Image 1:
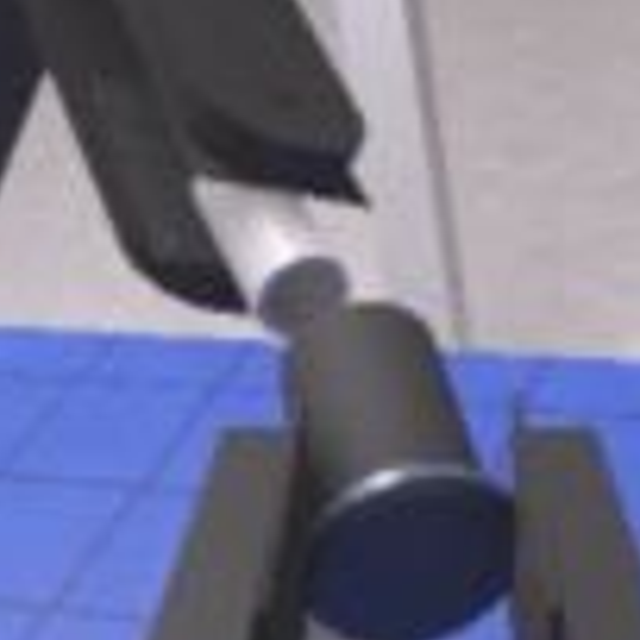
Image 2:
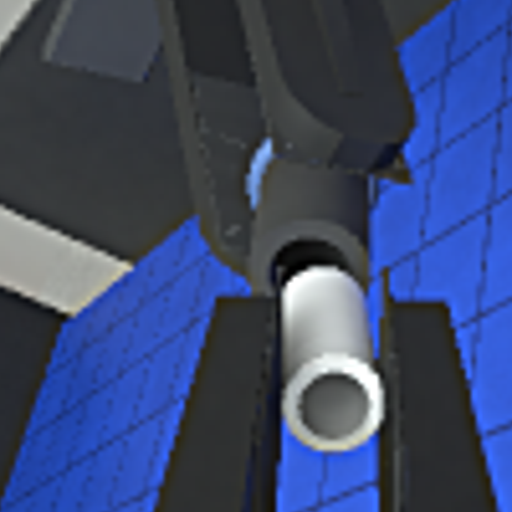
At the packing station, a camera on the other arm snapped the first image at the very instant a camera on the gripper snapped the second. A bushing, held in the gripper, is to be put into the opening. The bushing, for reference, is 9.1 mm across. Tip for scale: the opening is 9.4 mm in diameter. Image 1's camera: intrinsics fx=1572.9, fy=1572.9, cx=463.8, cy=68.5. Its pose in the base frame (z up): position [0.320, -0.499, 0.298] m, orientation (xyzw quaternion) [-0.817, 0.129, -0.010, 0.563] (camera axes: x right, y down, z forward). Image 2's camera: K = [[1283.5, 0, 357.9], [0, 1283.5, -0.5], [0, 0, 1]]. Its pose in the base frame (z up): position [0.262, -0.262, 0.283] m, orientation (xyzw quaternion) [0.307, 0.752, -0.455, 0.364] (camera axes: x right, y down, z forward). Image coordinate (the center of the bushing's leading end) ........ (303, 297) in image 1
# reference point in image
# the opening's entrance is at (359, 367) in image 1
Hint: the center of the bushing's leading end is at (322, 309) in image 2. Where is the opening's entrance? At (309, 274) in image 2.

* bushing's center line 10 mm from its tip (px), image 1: (269, 238)
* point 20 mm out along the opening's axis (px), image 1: (321, 237)
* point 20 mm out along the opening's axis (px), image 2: (303, 381)
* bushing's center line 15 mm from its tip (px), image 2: (330, 374)
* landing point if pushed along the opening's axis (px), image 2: (324, 254)
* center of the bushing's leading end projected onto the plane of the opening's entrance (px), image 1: (323, 375)
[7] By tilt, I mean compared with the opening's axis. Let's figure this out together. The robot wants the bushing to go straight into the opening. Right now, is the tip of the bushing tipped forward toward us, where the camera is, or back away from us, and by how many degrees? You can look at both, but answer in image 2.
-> Back away from us, 10 degrees.
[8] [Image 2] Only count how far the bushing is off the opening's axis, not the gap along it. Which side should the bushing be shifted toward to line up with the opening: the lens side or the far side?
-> the far side
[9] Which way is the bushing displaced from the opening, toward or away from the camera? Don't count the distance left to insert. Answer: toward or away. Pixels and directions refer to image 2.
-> toward
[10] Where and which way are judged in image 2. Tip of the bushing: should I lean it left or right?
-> Right.
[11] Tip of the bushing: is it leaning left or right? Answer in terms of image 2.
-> Left.
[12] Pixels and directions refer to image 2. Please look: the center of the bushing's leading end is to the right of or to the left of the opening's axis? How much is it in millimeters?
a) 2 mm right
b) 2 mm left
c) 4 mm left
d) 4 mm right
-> a
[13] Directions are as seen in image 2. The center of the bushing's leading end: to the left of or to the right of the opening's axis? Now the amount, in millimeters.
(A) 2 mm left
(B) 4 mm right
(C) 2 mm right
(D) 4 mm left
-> C
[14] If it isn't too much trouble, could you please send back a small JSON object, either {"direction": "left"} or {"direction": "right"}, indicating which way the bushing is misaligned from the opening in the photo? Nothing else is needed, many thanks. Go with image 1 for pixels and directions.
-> {"direction": "left"}
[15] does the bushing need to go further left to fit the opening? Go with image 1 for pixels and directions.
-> no
